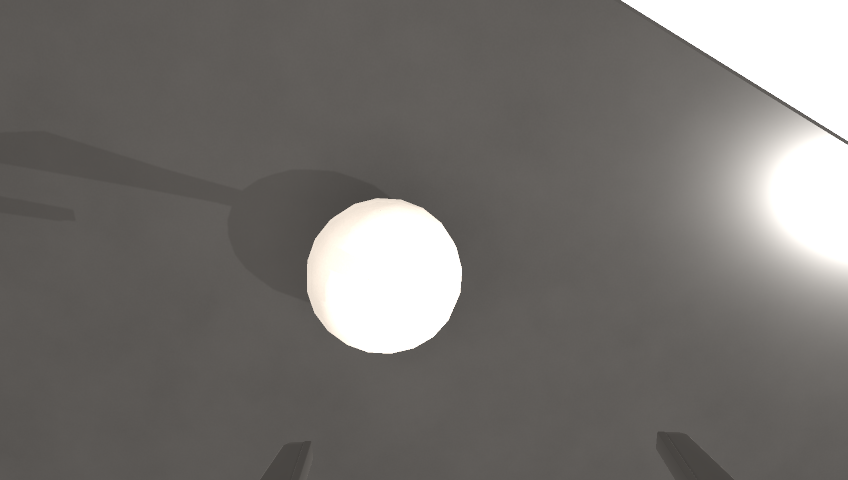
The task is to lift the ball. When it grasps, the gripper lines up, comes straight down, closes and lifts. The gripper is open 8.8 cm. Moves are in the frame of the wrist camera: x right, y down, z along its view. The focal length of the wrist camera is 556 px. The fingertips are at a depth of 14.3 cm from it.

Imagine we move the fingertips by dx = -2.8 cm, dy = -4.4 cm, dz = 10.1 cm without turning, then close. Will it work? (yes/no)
yes

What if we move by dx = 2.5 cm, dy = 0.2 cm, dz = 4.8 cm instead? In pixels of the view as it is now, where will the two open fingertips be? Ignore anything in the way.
(412, 402) and (669, 395)
